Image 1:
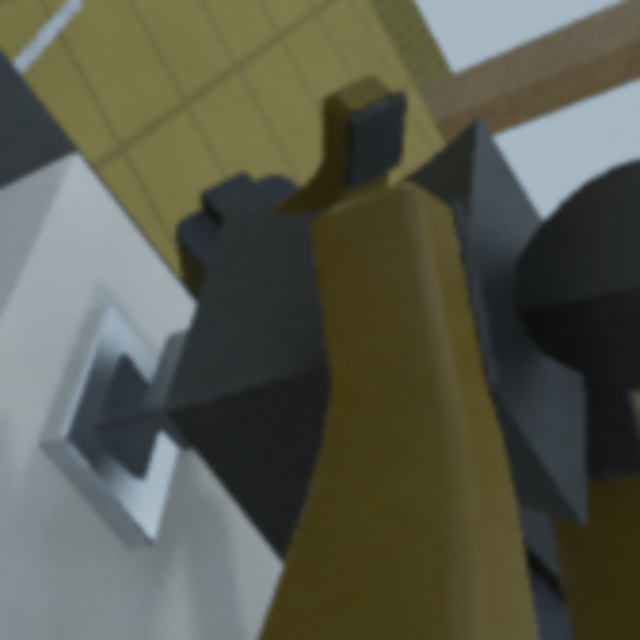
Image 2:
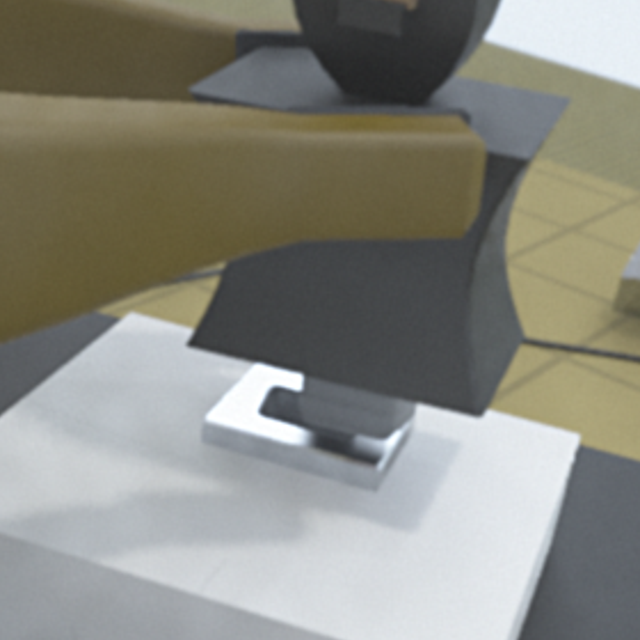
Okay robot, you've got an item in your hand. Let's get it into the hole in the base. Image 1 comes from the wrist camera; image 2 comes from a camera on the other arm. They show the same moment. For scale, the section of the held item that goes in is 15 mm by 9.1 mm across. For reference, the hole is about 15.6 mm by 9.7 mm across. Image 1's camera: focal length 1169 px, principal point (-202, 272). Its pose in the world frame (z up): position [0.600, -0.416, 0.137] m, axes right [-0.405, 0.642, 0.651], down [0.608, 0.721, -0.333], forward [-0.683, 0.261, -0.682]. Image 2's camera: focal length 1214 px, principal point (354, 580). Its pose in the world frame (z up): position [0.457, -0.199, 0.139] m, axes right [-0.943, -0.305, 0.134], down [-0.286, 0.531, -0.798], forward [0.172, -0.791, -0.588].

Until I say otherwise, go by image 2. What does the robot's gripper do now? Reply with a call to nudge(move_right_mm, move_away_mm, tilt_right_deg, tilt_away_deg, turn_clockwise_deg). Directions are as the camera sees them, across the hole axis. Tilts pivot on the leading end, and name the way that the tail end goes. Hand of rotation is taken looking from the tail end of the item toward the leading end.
nudge(-5.3, 4.4, 2, 1, 0)

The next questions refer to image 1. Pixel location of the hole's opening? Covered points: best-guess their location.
(131, 418)

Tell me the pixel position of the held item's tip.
(173, 395)

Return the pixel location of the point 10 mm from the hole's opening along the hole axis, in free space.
(204, 397)

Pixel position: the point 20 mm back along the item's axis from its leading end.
(328, 356)

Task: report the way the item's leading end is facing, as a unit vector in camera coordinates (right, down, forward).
[-0.65, 0.30, 0.70]

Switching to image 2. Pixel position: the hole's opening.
(313, 412)

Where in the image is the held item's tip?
(353, 416)

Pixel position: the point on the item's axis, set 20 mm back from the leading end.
(368, 272)

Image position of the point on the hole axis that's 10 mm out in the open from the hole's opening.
(322, 345)

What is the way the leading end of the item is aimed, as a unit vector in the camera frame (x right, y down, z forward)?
[-0.10, 0.79, 0.60]

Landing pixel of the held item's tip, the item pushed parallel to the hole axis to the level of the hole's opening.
(350, 434)

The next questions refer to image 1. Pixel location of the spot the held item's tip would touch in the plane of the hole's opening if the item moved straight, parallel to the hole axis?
(154, 400)
